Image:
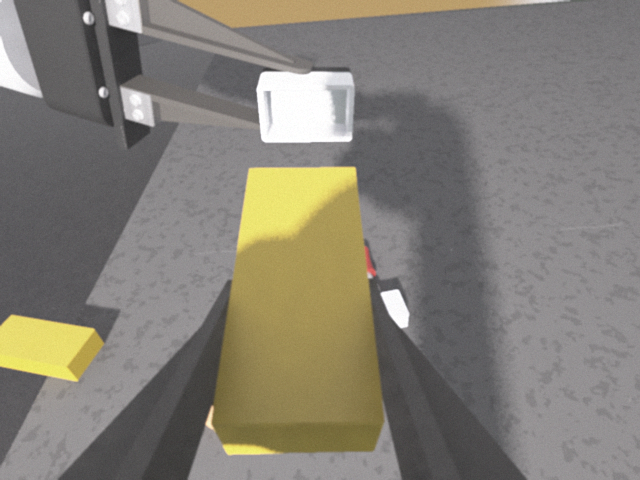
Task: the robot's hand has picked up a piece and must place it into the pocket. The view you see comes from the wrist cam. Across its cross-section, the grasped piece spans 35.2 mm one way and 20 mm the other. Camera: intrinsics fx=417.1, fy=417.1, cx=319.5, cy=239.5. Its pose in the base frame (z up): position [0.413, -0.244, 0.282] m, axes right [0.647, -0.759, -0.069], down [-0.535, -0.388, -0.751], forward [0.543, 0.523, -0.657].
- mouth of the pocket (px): (306, 114)
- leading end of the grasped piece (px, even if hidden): (303, 189)
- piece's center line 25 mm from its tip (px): (302, 242)
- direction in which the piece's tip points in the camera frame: [-0.02, -0.74, 0.67]
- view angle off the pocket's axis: 24°
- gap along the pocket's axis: 51.4 mm
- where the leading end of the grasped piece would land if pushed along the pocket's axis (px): (304, 125)
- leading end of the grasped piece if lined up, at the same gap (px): (305, 177)
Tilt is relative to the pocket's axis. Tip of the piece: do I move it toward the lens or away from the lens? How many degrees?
Away from the lens, 8°
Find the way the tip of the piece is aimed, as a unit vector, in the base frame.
[0.75, 0.65, 0.12]
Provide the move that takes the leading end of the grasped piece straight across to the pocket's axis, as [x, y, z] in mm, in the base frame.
[0.9, -1.0, 5.0]
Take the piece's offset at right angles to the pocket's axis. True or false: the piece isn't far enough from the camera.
False
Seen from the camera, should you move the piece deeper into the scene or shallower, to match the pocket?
Shallower
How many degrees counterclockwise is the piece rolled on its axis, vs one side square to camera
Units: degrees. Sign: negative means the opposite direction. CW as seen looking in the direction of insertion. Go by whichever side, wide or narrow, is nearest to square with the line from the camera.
+2
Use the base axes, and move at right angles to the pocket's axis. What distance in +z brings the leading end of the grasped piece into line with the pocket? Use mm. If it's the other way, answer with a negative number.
+5.0
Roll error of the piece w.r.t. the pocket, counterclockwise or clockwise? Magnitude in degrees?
0°
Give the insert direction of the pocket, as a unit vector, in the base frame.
[0.75, 0.66, -0.01]
